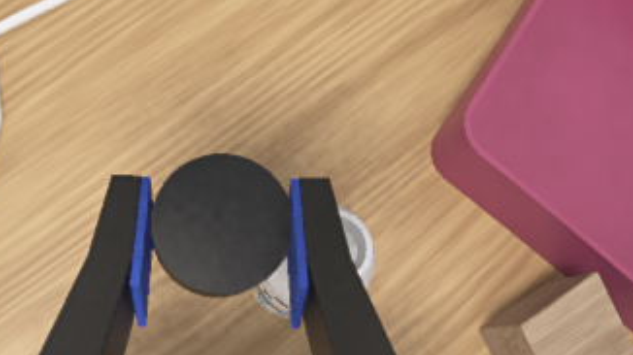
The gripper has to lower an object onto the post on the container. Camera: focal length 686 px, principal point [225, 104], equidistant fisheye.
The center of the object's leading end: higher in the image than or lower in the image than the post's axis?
lower
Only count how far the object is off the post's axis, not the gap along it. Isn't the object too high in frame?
No
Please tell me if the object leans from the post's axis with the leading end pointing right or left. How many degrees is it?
2 deg left
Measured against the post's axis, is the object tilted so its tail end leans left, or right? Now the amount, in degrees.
2 deg right
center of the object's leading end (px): [217, 232]
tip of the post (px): [334, 248]
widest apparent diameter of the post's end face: 76 px
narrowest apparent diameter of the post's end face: 74 px
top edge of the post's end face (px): [333, 210]
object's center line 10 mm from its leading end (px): [221, 224]
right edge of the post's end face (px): [371, 247]
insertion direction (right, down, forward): [-0.05, 0.33, 0.94]
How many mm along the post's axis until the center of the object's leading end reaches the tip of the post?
Unclear when looking along the axis: about 37 to 57 mm. A side view would settle it.
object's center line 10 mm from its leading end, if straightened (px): [219, 225]
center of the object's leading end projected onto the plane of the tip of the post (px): [210, 259]
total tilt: 2 deg
